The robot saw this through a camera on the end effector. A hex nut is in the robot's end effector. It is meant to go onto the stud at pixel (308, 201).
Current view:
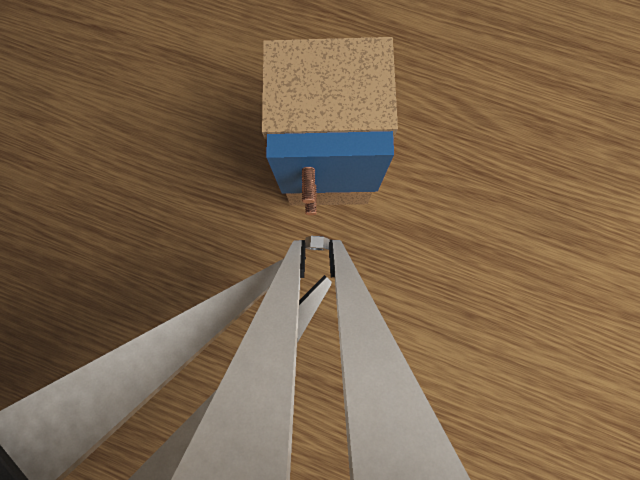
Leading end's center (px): (317, 238)
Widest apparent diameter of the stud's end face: 13 px
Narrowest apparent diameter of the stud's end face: 4 px
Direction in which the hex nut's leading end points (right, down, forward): [0.07, -0.98, 0.18]
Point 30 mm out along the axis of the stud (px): (309, 269)
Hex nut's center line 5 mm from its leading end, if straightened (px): (317, 248)
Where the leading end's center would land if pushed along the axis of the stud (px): (317, 206)
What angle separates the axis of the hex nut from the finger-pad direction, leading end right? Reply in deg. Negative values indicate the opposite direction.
5
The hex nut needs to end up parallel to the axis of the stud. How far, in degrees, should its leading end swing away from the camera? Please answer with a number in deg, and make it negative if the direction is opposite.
0
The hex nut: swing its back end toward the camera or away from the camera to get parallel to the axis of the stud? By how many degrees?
0 degrees
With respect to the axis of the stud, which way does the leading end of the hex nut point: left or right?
Right
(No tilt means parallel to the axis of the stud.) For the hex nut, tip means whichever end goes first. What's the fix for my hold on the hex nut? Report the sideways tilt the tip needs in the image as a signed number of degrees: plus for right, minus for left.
-5°
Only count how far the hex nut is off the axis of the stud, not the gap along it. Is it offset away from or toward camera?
Away
